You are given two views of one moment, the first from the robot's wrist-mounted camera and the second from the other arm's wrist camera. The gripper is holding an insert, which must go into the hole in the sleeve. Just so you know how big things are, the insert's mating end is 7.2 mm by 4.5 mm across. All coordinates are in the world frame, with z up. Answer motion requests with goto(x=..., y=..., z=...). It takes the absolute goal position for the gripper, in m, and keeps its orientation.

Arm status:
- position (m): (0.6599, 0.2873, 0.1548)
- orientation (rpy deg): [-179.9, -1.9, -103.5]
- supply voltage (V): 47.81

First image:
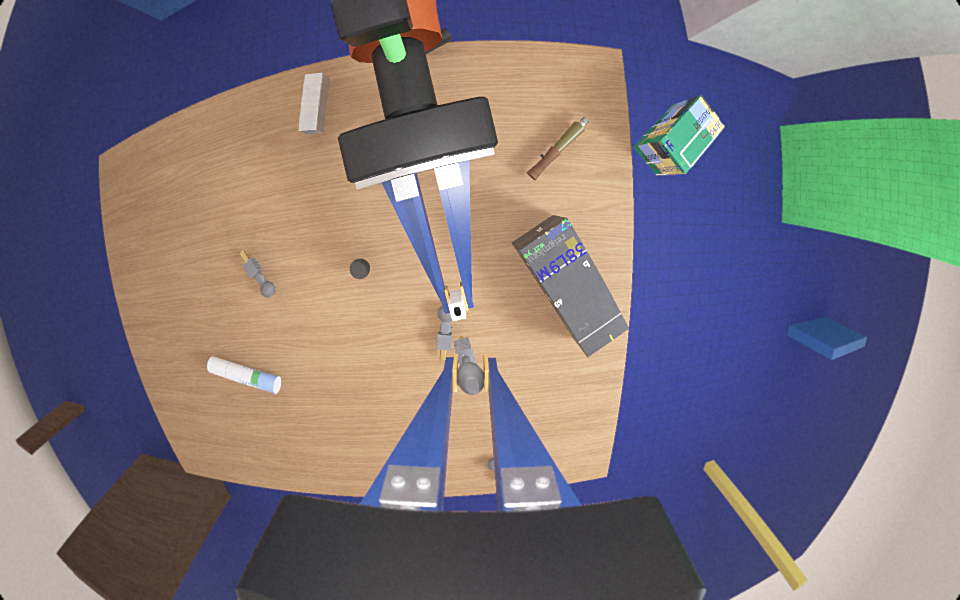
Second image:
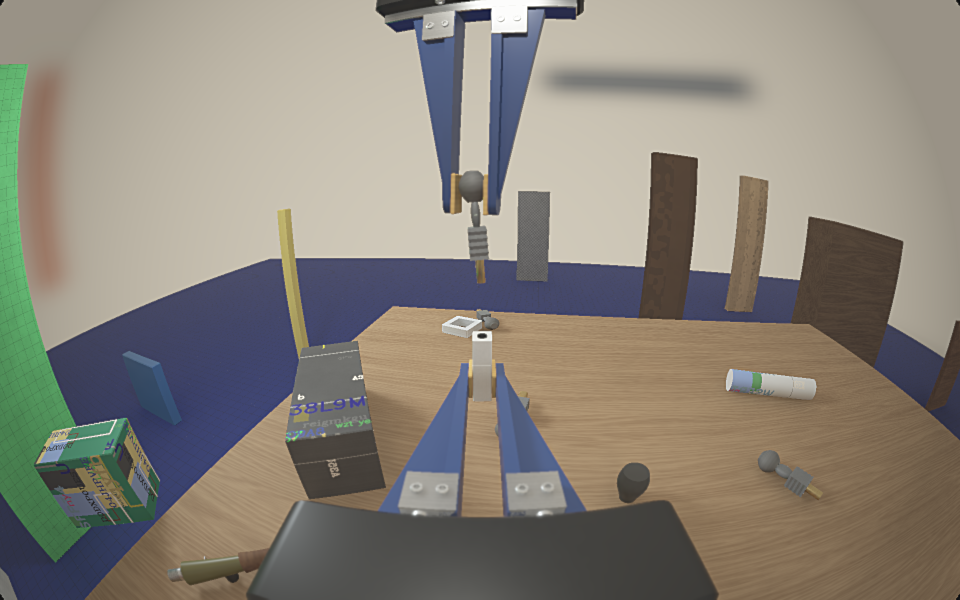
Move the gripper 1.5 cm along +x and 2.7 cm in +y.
goto(x=0.6749, y=0.3143, z=0.1548)

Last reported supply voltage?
47.81 V
